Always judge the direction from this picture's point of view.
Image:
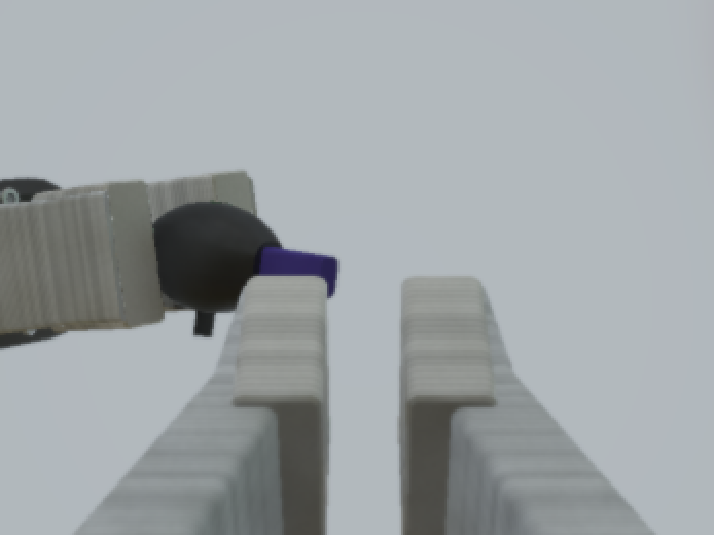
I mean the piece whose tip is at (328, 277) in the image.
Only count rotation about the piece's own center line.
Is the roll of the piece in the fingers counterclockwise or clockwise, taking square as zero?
clockwise
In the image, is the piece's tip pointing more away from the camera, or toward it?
toward
